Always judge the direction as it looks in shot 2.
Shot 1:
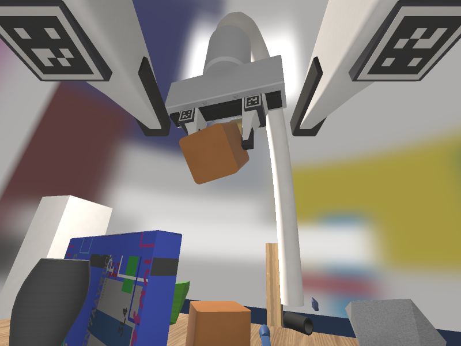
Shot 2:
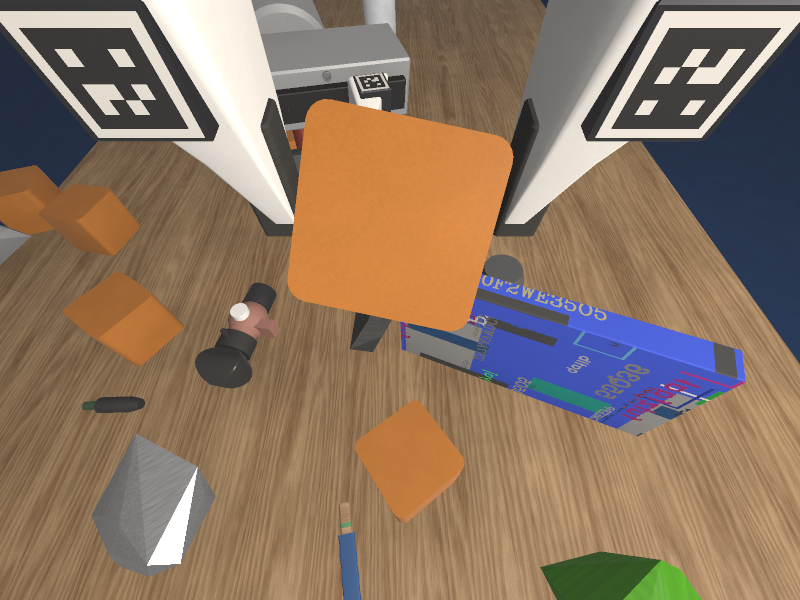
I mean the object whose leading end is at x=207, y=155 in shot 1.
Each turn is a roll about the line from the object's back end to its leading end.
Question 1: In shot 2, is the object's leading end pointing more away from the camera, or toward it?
away
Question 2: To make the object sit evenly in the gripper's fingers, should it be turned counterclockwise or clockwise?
counterclockwise
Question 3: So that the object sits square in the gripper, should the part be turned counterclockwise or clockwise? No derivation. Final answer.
counterclockwise
